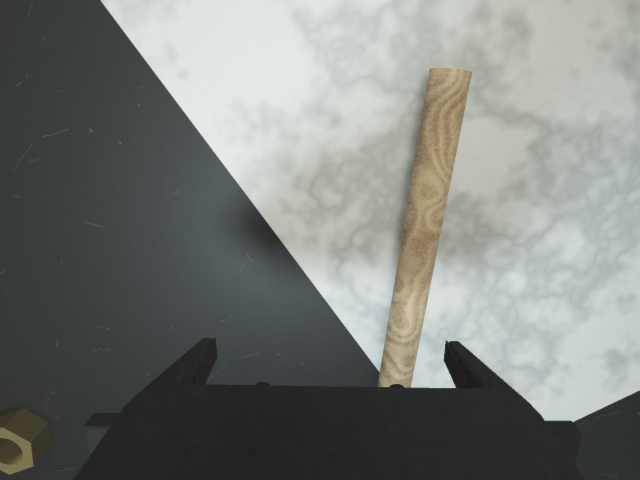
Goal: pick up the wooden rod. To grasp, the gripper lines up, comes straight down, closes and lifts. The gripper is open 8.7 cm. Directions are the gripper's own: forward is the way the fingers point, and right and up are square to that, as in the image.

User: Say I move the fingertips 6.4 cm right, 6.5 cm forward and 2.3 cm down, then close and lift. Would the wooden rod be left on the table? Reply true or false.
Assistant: false
